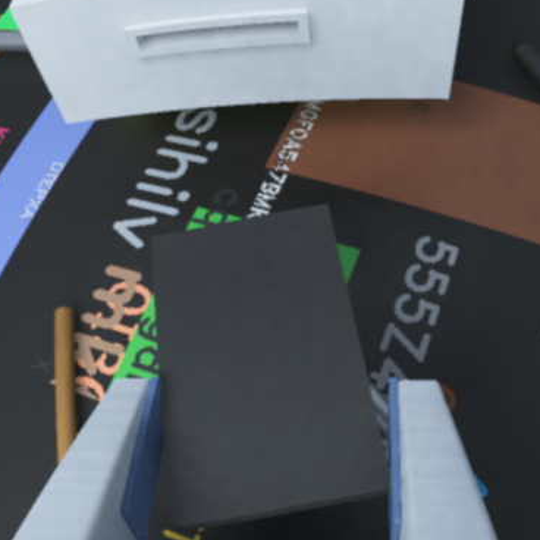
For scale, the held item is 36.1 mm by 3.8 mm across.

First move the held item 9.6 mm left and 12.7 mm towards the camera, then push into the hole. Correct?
Not yet. Tilt the held item's tail end 8° left and 7° away from the camera, pivoting on its leading end. Then make that move, and push it straight in.
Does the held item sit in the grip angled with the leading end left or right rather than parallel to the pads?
left
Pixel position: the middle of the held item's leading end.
(240, 224)
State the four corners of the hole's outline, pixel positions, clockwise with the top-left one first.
(135, 36), (298, 21), (299, 36), (140, 50)
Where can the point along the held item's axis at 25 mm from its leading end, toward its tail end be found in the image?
(254, 327)
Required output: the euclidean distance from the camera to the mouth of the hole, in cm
15.8 cm
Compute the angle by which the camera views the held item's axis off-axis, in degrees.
49
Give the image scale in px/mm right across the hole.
4.5
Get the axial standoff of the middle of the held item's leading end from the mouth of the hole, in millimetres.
43.6
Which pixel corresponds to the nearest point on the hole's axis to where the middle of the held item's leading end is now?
(194, 183)
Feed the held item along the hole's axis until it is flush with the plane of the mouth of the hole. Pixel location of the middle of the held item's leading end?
(252, 77)
